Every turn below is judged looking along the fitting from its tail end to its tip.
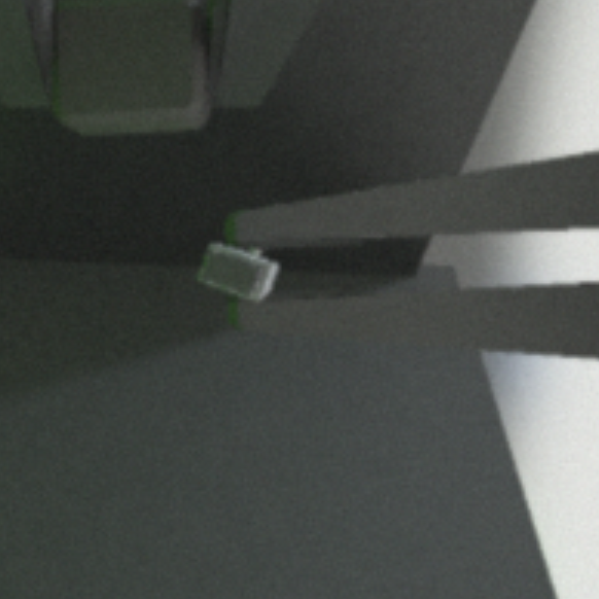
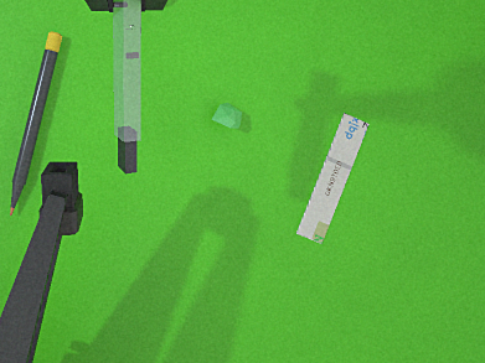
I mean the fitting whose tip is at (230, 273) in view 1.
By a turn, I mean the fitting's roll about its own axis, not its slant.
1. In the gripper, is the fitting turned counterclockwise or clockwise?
counterclockwise
